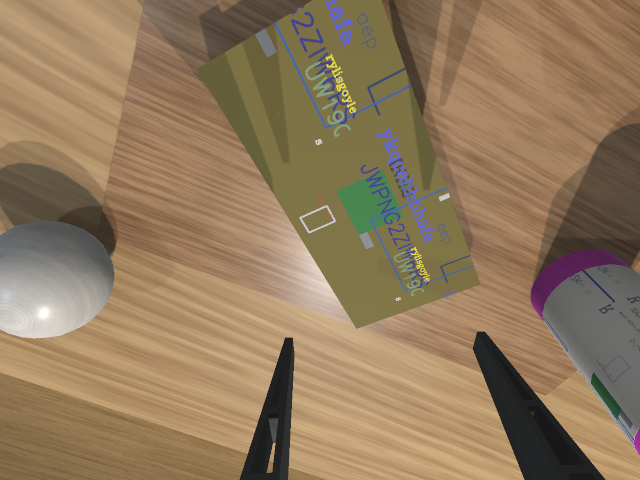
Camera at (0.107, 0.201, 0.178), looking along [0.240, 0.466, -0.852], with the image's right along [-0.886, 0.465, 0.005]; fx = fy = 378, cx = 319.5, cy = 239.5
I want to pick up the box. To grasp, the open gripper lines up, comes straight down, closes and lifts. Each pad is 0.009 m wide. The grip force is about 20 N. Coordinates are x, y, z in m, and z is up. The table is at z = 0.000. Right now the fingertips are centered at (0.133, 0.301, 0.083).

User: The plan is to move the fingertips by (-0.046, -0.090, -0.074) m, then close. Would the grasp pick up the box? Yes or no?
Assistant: No

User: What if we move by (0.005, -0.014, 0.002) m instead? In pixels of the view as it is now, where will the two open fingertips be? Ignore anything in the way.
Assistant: (259, 330) and (449, 324)

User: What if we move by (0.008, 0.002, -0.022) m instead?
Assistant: (281, 315) and (436, 310)

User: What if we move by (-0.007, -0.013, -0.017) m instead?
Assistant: (295, 282) and (467, 277)

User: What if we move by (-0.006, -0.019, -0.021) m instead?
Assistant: (286, 266) and (456, 260)
